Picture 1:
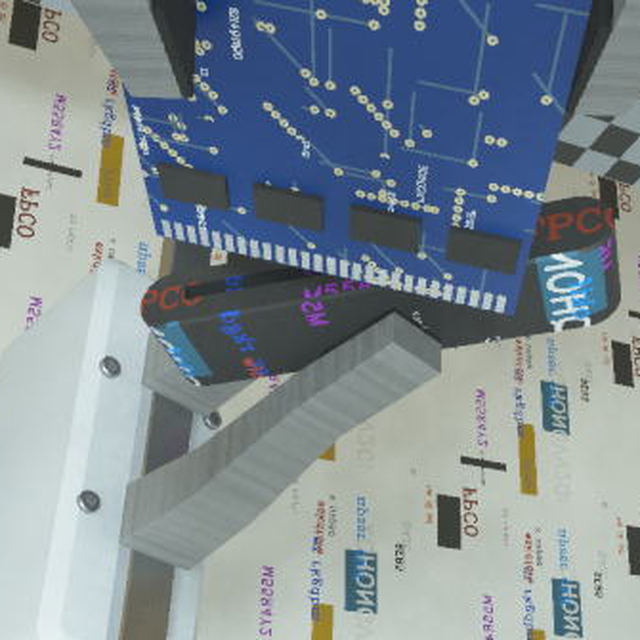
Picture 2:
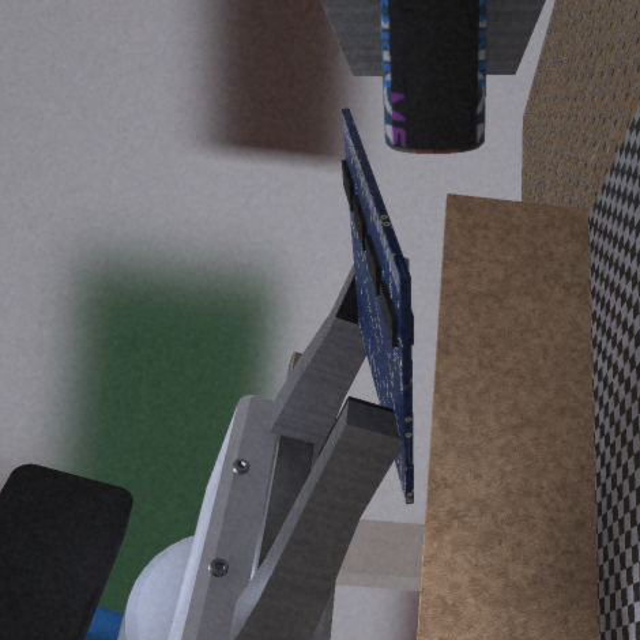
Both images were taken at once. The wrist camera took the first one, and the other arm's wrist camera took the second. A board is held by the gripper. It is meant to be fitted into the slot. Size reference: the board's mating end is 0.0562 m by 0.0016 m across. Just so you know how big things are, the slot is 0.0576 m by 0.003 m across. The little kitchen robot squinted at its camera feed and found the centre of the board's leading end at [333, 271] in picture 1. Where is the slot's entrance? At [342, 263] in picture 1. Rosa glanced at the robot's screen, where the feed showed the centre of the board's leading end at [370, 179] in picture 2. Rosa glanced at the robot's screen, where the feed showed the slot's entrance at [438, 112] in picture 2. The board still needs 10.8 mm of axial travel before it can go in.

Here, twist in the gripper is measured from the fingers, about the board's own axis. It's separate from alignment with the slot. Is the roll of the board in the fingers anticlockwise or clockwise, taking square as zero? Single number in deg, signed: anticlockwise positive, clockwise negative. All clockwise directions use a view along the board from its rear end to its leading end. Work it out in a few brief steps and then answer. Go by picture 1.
Across its leading end, its midline runs from [163, 233] to [508, 311]
Square in the fingers, that would run from [154, 264] to [512, 279]
So it's rolled about 13° clockwise
=> -13
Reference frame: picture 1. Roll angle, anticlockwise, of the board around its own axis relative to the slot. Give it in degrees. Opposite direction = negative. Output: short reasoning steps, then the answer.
Across its leading end, its midline runs from [163, 233] to [508, 311]
Matched to the slot, that would run from [154, 266] to [512, 277]
So it's rolled about 14° clockwise
=> -14
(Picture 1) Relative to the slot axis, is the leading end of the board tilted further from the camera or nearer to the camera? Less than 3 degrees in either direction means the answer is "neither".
Further
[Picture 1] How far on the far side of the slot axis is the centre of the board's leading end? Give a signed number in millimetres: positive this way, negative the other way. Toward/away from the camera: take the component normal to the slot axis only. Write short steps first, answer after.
Picture 1: leading end at [333, 271], slot at [342, 263]
Picture 2: leading end at [370, 179], slot at [438, 112]
Let g be the gap along the axis, d the offset away from picture 1's camera, and s the offset to the right in picture 1
s ≈ -1.8 mm
In picture 1 it looks -0.5 mm out along the axis: 0.71 g + 0.71 d = -0.5
In picture 2 it looks 10.5 mm out along the axis: 0.99 g + 0.04 d - 0.11 s = 10.5
Solving: g = 10.9 mm, d = -11.6 mm
=> -11.6
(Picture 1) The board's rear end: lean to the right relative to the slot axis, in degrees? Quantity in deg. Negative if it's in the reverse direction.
+16
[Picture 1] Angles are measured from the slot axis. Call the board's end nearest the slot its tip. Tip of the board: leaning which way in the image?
Left
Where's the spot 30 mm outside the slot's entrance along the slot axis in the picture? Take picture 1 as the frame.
[279, 120]
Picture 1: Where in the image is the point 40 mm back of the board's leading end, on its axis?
[332, 40]
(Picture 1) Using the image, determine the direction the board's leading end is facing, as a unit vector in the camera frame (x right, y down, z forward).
[-0.01, 0.40, 0.92]
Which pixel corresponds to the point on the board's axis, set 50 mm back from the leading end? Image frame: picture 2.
[382, 388]
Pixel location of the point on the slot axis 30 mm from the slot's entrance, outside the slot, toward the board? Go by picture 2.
[439, 291]
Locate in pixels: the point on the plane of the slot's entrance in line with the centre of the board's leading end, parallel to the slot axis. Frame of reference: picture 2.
[367, 111]
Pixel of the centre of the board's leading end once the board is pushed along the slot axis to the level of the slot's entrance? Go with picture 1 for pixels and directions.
[353, 316]
